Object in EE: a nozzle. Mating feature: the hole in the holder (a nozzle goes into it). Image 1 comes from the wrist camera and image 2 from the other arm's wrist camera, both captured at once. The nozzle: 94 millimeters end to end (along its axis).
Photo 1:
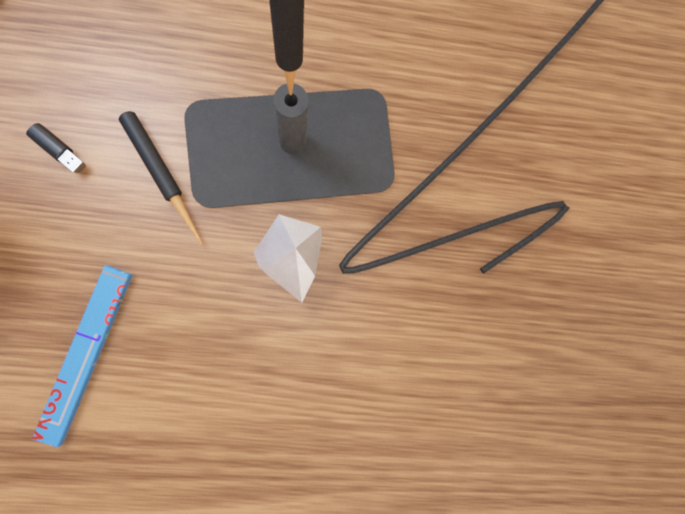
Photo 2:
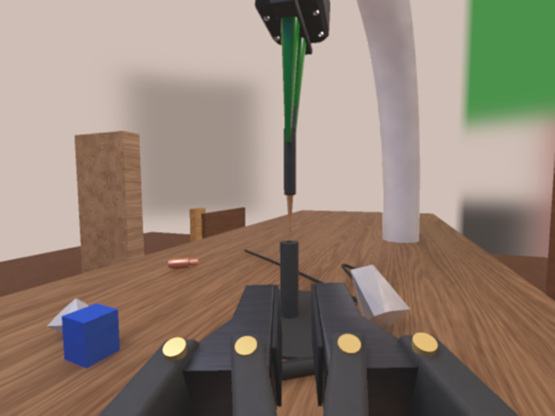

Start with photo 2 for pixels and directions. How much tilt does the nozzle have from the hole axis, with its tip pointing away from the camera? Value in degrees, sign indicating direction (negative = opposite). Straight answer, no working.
0
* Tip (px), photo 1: (290, 93)
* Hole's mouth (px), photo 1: (291, 100)
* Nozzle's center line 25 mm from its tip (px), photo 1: (289, 69)
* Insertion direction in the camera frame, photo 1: [-0.10, 0.04, 0.99]
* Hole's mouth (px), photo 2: (289, 242)
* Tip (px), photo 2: (290, 232)
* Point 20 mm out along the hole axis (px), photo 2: (289, 220)
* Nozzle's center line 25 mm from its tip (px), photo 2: (289, 205)
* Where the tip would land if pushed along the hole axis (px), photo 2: (290, 242)
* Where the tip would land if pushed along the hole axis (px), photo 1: (291, 101)
